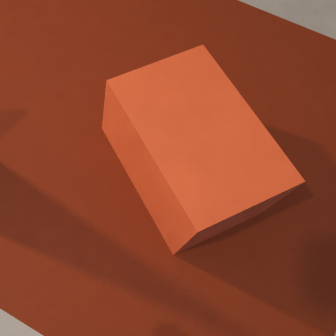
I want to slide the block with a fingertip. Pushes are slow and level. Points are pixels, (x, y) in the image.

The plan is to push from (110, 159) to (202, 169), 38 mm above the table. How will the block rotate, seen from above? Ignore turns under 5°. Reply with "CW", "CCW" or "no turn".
CCW
